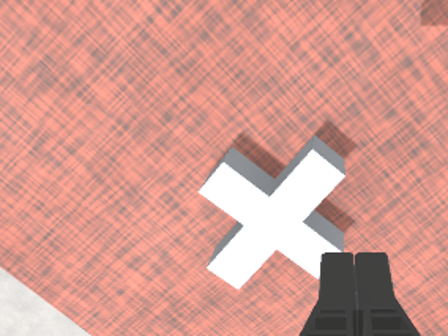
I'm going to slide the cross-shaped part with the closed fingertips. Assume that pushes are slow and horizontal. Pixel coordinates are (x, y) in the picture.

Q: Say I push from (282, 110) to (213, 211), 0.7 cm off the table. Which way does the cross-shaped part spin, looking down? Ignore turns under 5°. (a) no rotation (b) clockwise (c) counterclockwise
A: c
